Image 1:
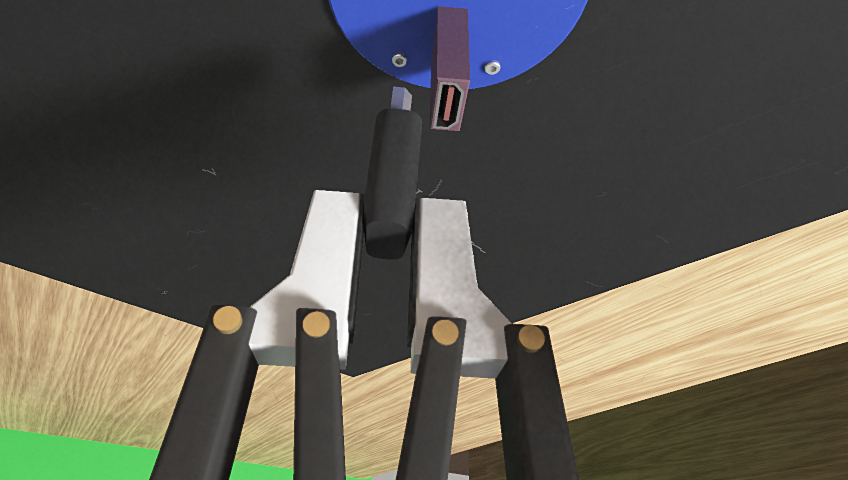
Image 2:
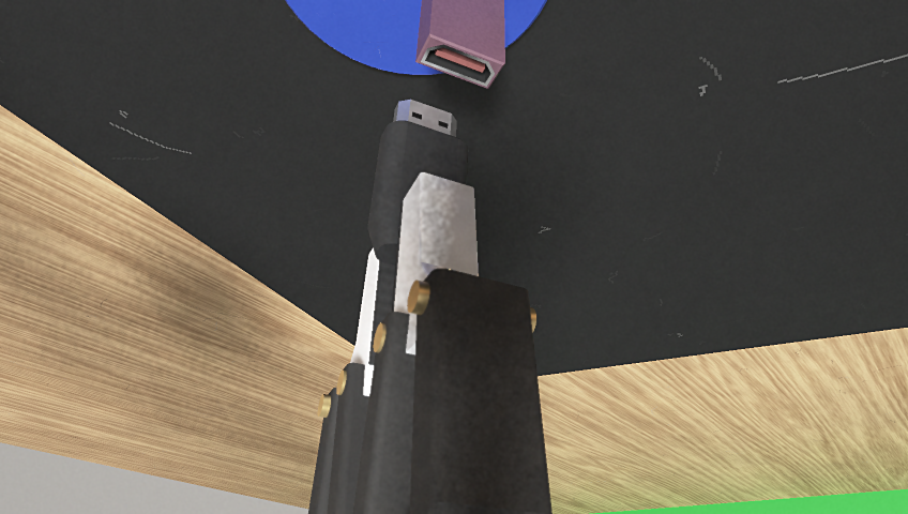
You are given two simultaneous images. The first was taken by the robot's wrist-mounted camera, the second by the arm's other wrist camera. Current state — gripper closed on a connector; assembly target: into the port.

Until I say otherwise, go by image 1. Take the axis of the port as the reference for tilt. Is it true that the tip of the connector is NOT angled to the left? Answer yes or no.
yes
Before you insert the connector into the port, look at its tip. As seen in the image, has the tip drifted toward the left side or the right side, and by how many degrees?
The right side, 2 degrees
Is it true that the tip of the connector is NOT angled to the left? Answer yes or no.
yes
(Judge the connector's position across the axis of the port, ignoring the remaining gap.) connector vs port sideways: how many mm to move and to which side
11.7 mm, right
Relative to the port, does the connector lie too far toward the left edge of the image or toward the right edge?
It lies too far toward the left edge.
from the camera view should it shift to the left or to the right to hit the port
to the right
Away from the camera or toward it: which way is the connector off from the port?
toward
